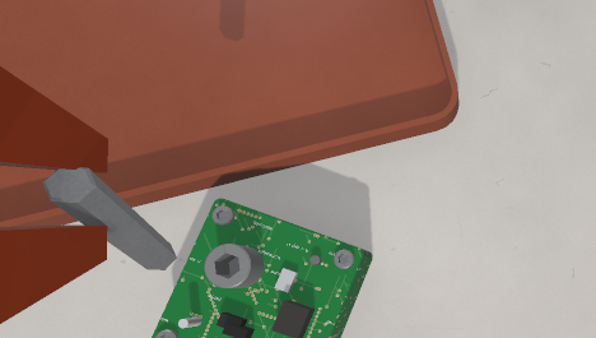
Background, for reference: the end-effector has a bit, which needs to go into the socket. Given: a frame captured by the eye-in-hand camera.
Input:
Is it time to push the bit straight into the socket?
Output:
Not yet. Tilt the bit's back end 15° down in the image and 10° farther from the camera, pivoting on its tip. Twist it 19° clockwise, as seen from its back end. Move the bit 0.8 mm down in the image and 3.6 mm closer to the camera. Then push it straight in.
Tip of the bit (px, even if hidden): (159, 257)
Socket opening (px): (227, 265)
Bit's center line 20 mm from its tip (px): (128, 232)
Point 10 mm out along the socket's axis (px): (212, 264)
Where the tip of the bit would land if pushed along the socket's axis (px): (216, 262)
